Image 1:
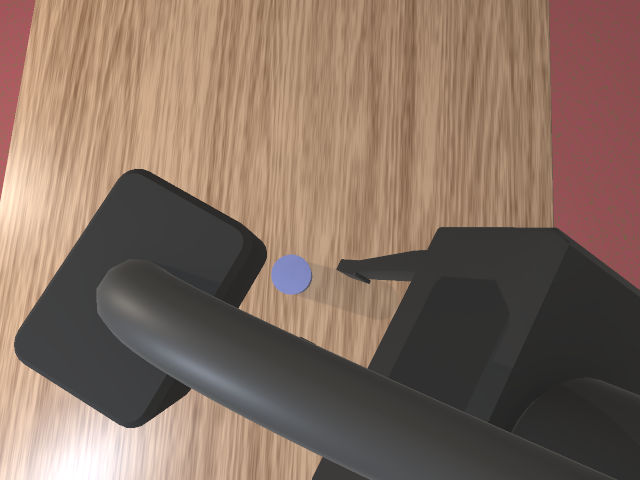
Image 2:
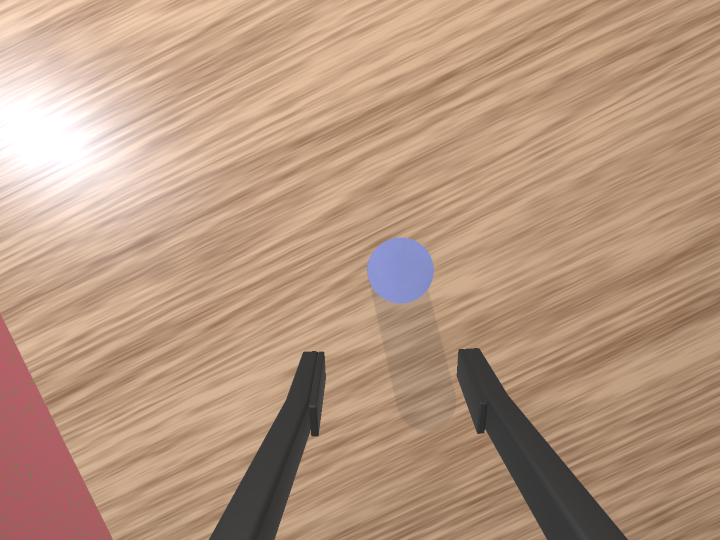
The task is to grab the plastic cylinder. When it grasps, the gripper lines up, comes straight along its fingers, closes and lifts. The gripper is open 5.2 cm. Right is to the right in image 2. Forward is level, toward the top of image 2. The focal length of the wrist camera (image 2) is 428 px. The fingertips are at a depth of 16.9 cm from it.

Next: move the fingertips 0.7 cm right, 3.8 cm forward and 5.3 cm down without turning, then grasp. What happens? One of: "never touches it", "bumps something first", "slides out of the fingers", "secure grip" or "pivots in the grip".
secure grip
